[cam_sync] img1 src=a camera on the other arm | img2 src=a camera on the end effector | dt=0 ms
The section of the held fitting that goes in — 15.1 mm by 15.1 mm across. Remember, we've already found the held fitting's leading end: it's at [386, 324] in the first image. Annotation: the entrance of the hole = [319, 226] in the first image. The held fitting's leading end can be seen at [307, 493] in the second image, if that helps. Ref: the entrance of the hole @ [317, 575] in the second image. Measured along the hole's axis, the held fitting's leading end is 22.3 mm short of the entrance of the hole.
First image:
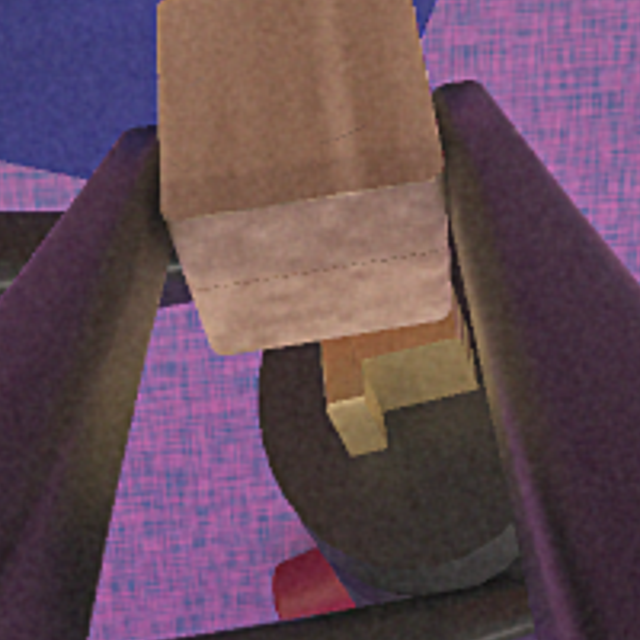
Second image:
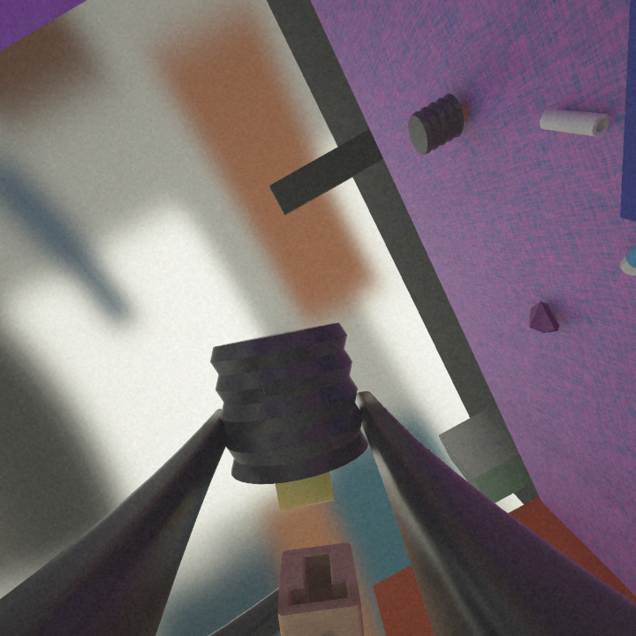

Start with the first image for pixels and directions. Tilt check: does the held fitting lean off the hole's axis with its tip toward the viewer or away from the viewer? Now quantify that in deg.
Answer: 5 deg away

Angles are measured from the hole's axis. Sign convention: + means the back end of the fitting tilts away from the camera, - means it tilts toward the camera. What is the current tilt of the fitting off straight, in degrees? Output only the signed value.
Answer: -5

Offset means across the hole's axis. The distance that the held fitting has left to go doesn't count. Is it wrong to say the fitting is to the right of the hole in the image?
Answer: No

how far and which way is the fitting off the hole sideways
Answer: 5.1 mm right

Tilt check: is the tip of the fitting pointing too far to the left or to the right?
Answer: left

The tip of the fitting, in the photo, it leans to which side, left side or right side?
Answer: left

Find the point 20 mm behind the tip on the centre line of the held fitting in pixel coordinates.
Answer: [422, 407]

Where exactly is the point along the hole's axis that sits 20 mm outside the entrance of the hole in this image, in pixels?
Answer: [337, 319]

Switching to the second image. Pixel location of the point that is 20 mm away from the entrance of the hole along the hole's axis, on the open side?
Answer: [310, 511]

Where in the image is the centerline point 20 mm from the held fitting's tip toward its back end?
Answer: [294, 426]

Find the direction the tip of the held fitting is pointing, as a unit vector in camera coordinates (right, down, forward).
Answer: [0.19, 0.98, -0.01]

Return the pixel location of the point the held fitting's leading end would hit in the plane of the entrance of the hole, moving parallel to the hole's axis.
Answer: [316, 561]

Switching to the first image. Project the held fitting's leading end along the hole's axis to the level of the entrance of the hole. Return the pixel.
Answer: [373, 220]
